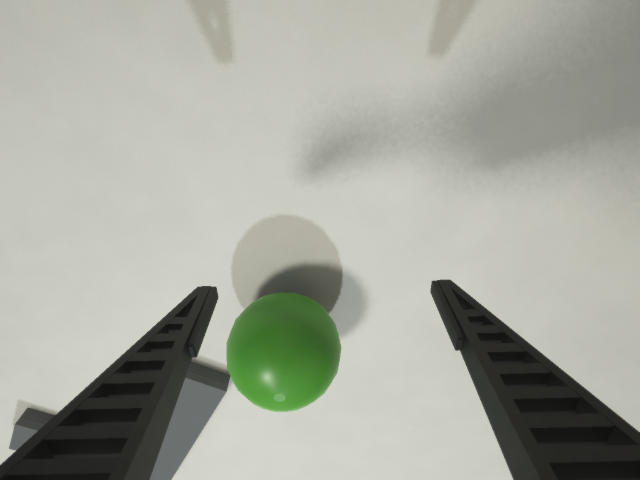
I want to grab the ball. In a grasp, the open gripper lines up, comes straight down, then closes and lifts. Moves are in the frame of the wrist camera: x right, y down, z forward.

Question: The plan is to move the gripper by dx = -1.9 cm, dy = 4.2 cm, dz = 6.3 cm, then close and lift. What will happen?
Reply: It's held firmly, and lifts cleanly.

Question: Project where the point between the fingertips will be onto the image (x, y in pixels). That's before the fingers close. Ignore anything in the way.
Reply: (283, 358)
